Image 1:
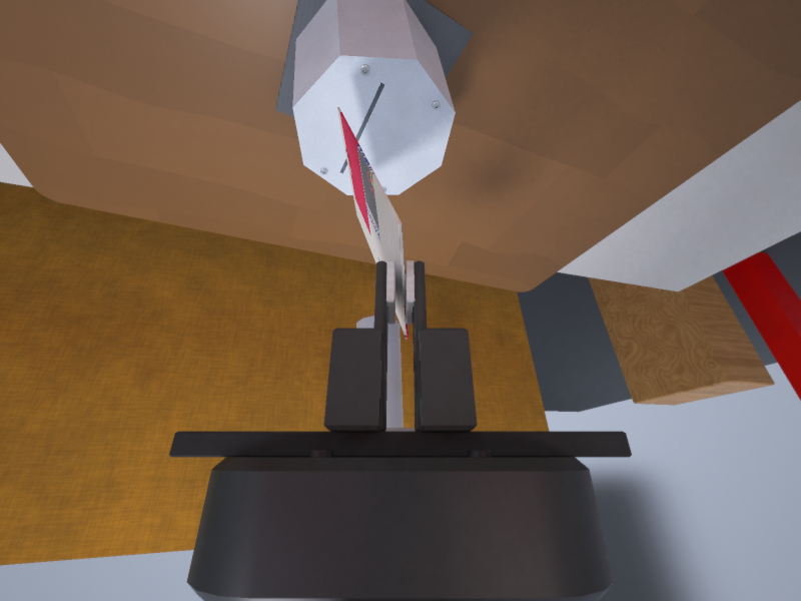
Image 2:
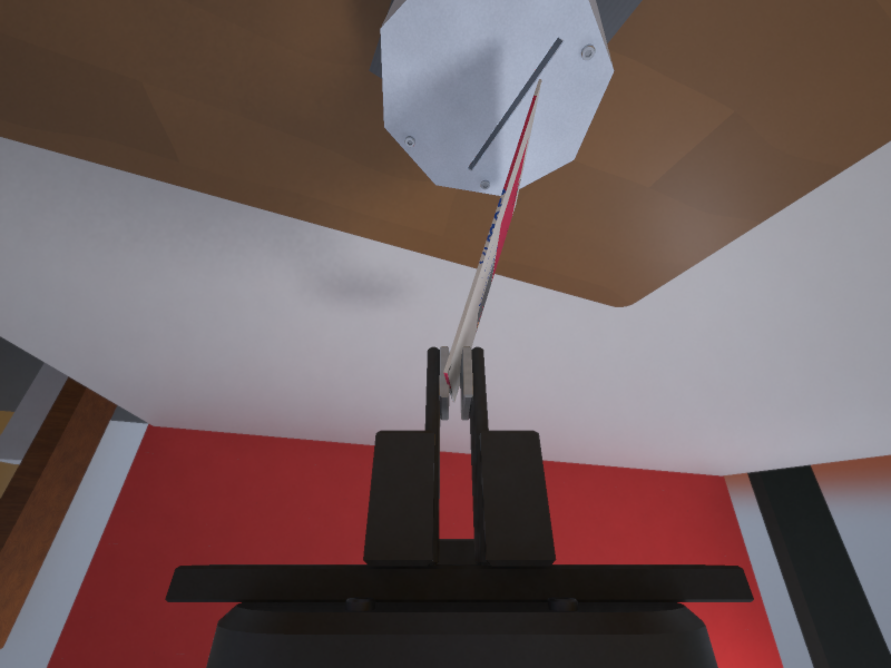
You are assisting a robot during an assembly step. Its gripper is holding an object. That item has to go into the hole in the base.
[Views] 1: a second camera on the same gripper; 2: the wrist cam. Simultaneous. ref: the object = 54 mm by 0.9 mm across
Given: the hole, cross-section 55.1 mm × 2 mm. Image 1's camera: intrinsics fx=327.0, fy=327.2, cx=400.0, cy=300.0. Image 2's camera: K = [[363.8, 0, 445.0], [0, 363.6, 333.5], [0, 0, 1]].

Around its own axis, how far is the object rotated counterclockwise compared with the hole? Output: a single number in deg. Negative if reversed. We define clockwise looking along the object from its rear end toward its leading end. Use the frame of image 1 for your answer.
29

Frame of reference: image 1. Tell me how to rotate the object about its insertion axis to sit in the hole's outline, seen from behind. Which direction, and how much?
Clockwise, 29 degrees

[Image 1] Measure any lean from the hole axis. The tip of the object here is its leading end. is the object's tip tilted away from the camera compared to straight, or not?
yes

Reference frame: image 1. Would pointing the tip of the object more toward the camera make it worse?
No

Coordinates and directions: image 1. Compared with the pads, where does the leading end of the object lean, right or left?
left

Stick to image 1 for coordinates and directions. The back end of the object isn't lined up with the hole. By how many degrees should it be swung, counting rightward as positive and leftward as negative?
-11°
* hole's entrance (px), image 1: (359, 134)
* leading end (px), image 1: (349, 167)
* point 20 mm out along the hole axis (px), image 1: (362, 161)
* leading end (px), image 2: (525, 153)
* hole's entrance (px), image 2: (508, 114)
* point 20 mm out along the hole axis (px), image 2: (506, 145)
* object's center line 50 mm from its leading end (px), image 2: (485, 280)
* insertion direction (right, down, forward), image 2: [0.11, -0.85, 0.51]
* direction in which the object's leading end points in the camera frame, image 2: [0.31, -0.91, 0.26]
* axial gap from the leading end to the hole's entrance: 23.9 mm
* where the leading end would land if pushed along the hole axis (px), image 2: (525, 116)
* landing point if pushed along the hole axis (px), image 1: (347, 134)

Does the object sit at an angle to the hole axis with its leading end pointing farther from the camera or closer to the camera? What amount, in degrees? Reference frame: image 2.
closer, 13°
